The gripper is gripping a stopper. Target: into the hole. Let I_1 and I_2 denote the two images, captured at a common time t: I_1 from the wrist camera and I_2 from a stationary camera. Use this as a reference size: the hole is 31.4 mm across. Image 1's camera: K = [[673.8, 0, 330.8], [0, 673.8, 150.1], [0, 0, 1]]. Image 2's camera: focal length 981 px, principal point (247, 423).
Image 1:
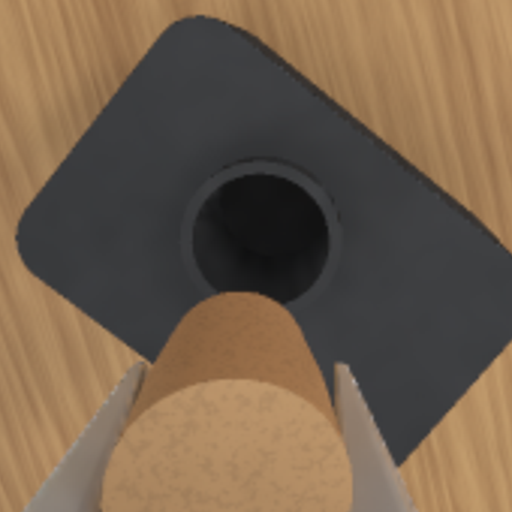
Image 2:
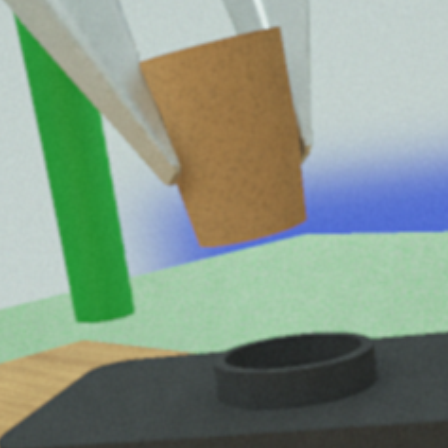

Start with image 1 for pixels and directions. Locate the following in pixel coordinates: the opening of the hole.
(260, 241)
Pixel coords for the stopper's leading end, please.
(237, 357)
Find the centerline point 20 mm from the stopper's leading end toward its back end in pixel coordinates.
(234, 410)
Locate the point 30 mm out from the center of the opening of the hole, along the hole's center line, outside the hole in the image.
(243, 284)
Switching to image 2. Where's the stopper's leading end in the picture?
(252, 231)
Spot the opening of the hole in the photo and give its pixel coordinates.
(292, 350)
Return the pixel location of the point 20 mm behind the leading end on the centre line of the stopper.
(232, 145)
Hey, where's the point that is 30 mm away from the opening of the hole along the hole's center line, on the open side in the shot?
(276, 217)
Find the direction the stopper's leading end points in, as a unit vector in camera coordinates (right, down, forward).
[0.23, 0.92, 0.32]
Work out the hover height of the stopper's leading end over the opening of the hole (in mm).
26.2
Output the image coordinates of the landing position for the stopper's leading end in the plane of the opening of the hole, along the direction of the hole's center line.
(267, 340)
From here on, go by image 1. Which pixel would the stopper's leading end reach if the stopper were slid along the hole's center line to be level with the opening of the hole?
(253, 308)
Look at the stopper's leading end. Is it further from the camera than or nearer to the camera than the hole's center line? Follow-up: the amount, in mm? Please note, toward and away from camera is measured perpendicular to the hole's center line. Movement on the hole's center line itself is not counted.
15.5 mm further
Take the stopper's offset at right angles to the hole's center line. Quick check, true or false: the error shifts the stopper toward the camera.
False
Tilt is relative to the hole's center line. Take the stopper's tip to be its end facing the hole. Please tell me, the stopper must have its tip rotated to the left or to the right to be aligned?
To the right.
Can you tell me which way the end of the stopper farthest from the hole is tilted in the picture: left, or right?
Right
